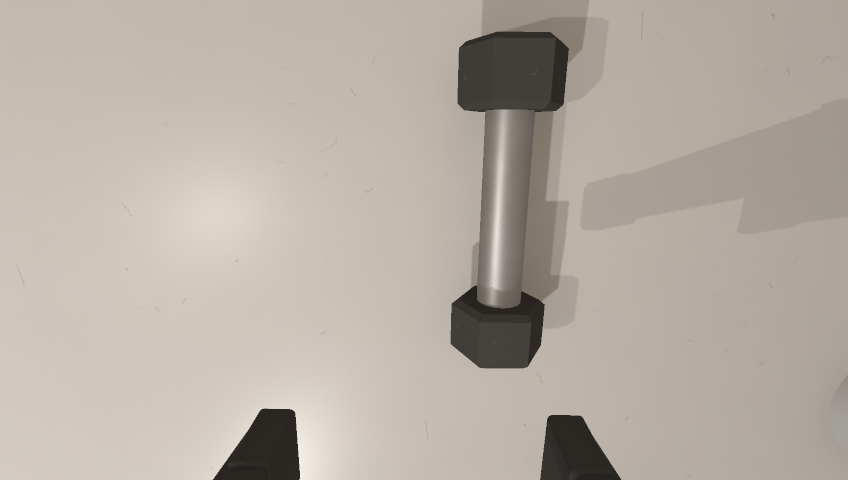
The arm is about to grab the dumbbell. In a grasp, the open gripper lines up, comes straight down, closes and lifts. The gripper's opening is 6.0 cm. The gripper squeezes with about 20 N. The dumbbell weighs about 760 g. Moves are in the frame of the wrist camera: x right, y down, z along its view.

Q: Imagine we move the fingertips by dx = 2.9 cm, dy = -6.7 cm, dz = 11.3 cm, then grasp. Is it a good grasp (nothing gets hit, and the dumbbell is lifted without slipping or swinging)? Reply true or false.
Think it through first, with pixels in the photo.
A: Open fingertips: [421, 207] and [535, 210]
Their height above the table: 2.2 cm
Way in: clear.
The fingers overlap it by 1.3 cm from their tips.
Width at the pads: 2.4 cm
Once gripped, the pads press on it head-on.
Weight: about 760 g
Center of mass: [503, 210], 0.1 cm horizontally from the middle of where it's gripped
The pads can hold that.
Answer: true

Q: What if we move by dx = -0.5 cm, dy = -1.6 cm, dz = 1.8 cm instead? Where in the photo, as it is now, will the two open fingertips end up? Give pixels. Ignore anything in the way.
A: [299, 358] and [505, 363]

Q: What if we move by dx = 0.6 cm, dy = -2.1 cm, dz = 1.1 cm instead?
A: [333, 345] and [554, 350]

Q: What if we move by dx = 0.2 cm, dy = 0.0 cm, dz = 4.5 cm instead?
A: [344, 381] and [512, 384]

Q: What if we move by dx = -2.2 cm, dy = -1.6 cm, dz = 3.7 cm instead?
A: [265, 341] and [443, 345]

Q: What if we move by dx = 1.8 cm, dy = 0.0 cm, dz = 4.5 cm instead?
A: [387, 381] and [556, 384]

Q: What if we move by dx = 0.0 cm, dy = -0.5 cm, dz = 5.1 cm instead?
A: [340, 362] and [502, 365]

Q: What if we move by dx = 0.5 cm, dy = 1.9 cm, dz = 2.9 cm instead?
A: [342, 458] and [531, 462]

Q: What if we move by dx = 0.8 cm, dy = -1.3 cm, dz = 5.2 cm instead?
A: [363, 339] and [523, 342]
